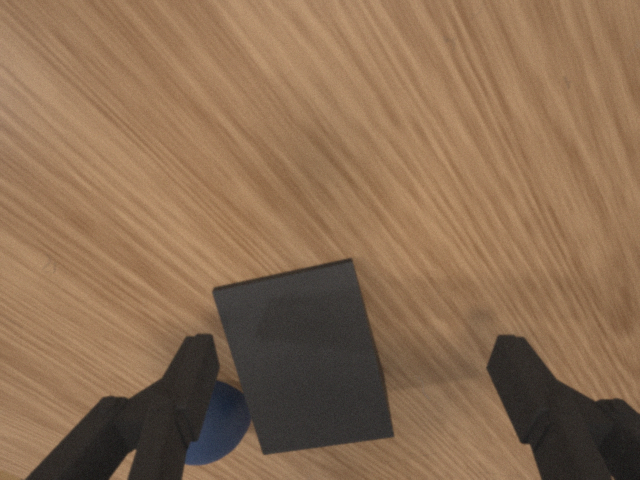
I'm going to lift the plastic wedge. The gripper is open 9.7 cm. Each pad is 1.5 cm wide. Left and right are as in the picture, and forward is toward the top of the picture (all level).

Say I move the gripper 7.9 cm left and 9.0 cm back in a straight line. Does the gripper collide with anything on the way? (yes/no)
yes
